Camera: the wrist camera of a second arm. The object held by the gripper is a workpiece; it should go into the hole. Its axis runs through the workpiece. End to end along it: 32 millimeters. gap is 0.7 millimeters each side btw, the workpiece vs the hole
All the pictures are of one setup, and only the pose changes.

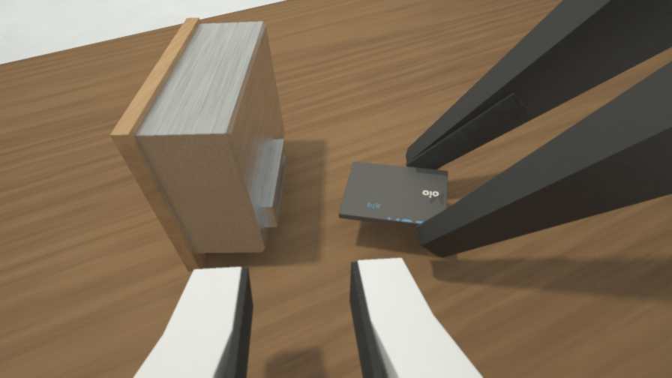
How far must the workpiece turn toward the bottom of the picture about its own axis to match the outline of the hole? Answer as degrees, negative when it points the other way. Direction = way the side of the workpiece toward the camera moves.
0
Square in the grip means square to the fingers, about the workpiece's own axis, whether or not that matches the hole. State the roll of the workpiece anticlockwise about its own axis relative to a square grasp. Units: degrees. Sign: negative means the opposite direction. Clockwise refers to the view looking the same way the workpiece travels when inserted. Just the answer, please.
0
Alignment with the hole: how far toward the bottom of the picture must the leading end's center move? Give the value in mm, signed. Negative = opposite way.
-3
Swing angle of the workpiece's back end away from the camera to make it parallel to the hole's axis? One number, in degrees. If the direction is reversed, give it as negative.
9
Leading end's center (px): (346, 188)
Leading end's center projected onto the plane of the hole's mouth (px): (280, 189)

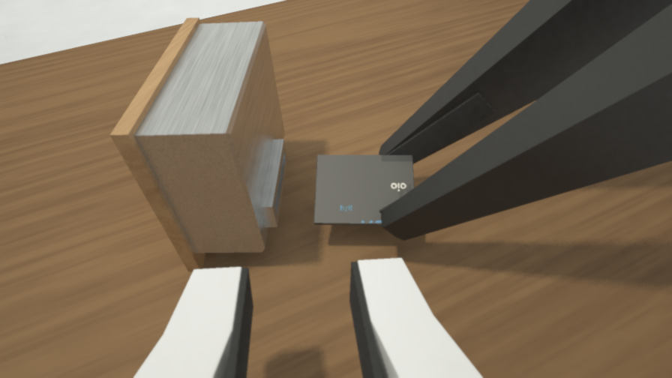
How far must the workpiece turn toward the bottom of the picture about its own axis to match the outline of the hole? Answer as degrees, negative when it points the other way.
-22
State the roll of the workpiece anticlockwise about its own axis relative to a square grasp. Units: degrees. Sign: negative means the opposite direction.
22
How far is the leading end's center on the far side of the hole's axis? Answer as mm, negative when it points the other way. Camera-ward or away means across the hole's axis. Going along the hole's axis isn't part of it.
0
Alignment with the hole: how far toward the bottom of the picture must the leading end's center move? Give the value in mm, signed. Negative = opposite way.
-3
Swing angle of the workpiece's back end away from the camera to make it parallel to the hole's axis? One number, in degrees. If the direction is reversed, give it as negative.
0
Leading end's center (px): (315, 188)
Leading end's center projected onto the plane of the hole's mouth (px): (280, 189)

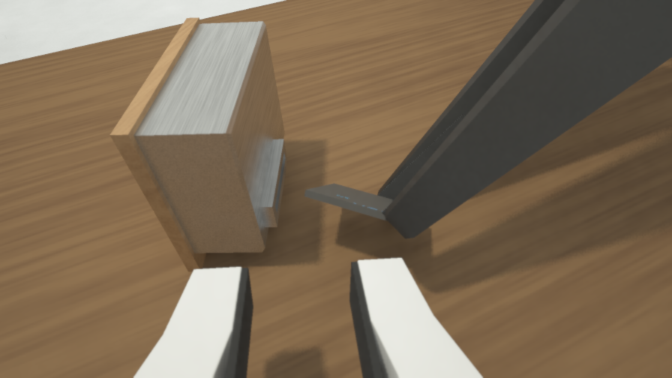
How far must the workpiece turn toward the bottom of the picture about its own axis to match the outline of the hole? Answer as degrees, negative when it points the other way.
39
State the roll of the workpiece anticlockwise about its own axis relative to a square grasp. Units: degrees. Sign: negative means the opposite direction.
2
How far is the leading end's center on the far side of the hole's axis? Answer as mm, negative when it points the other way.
-3
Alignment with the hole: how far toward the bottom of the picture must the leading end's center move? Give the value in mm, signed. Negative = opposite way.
-3
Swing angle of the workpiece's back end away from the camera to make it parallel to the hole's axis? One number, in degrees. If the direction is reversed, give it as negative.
16
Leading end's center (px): (320, 189)
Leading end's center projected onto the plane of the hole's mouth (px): (279, 190)

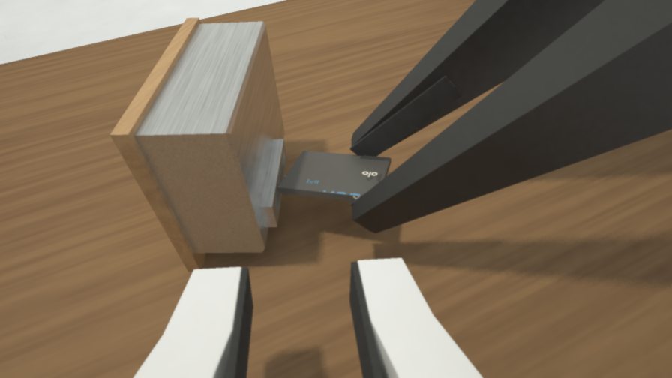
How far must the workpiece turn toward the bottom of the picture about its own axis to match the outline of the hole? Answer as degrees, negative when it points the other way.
12
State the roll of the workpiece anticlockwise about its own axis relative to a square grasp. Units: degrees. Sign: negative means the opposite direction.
-12
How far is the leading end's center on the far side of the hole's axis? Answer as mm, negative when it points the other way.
4
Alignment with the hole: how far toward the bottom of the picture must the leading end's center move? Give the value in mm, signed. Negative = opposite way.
3
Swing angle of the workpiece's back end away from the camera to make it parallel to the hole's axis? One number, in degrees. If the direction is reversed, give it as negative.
13
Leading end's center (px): (291, 170)
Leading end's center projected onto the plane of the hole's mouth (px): (282, 170)

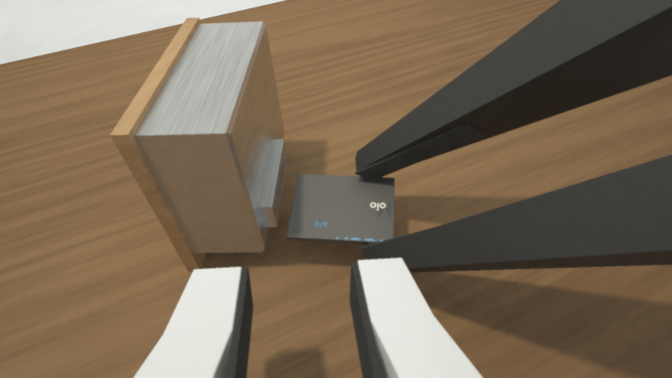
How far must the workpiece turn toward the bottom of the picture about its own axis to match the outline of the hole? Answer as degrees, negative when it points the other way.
-8
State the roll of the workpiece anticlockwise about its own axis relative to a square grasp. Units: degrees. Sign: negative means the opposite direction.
-15
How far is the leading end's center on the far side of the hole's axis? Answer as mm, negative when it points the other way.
-4
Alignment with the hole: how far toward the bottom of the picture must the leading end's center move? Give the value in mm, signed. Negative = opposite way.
-8
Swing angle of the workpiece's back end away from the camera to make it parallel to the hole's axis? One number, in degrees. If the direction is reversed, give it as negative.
3
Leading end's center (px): (292, 205)
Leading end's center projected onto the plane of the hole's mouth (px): (278, 205)
